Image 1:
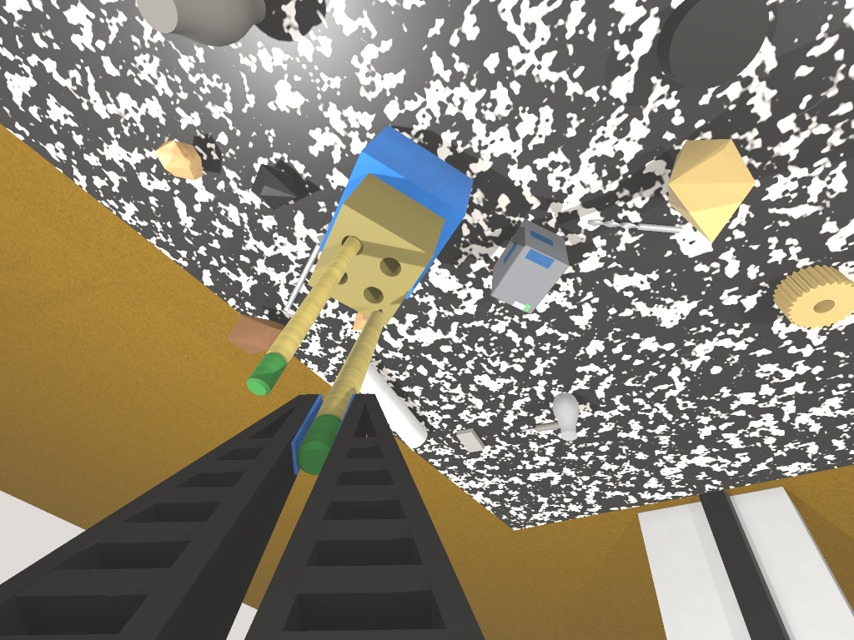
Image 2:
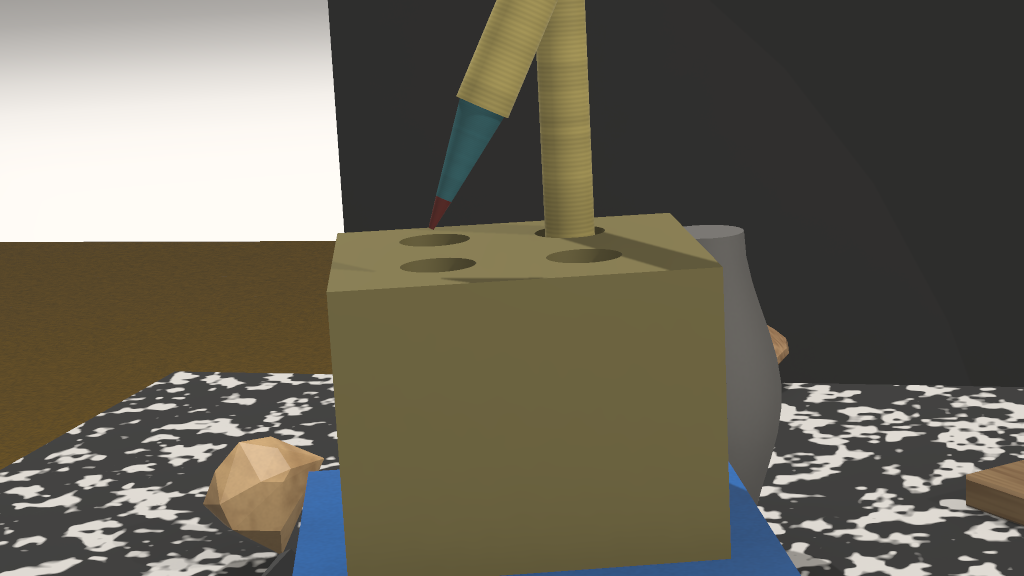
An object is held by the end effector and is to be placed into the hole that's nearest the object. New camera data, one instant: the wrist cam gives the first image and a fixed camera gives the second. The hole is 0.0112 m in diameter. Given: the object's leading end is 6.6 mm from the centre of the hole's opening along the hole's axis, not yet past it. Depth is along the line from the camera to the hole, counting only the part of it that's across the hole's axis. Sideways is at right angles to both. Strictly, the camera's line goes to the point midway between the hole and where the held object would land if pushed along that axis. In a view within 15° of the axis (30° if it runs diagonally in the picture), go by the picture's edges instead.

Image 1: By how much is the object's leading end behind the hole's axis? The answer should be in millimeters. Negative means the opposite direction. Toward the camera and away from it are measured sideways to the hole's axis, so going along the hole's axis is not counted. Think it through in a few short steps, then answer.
Image 1: leading end at [381, 309], hole at [373, 295]
Image 2: leading end at [431, 228], hole at [438, 265]
Let g be the gap along the axis, d the offset away from image 1's camera, and s the offset to the right in image 1
s ≈ 6.9 mm
In image 1 it looks 5.1 mm out along the axis: 0.63 g + 0.77 d - 0.02 s = 5.1
In image 2 it looks 5.2 mm out along the axis: 0.98 g - 0.02 d - 0.18 s = 5.2
Solving: g = 6.6 mm, d = 1.4 mm
Answer: 1.4
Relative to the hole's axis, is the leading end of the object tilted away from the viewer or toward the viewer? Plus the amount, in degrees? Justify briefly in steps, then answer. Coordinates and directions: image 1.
If it were straight, the object would be seen about 41° from end-on
It's seen about 14° from end-on
Its back end leans 41 - 14 = 27° toward the viewer, so its leading end points away from the viewer
Answer: 27° away
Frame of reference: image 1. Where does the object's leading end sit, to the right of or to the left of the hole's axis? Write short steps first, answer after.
Leading end at [381, 309], hole at [373, 295]
Gap along the axis ≈ 6.6 mm
Pushed straight in, it lands at [384, 302]
Its miss has a component of 12.8 px to the right
Scale that way ≈ 1.87 px/mm
Offset = 12.8 / 1.87 = 6.8 mm
Answer: right
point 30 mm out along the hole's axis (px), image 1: [356, 331]
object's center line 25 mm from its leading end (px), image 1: [375, 321]
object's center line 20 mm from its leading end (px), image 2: [486, 97]
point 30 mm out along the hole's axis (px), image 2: [425, 58]
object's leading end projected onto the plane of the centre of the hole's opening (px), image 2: [433, 274]
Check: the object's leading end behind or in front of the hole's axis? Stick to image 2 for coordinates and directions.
in front
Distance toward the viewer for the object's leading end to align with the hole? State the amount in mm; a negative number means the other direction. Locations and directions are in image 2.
-7.0
